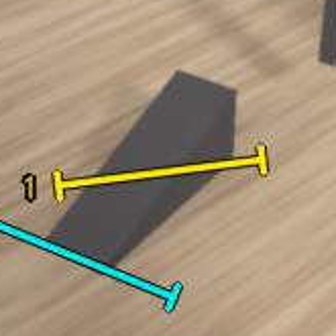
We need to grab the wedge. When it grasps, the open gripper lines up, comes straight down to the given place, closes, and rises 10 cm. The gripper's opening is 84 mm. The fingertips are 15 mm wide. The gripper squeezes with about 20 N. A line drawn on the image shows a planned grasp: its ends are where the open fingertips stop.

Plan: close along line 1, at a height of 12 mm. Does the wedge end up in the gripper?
No.
